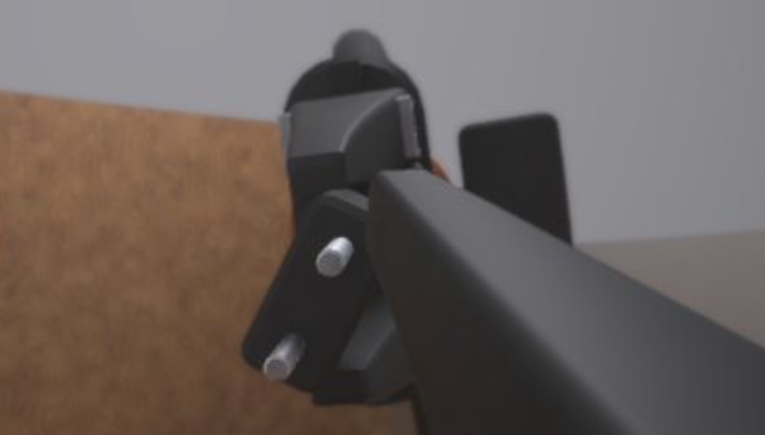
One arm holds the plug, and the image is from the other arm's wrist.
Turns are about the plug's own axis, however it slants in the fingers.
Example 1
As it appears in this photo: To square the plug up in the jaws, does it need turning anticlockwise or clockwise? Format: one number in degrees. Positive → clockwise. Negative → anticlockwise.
-32

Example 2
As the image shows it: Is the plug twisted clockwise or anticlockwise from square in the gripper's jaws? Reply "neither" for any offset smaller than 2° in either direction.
clockwise

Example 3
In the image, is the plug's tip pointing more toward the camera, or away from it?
toward
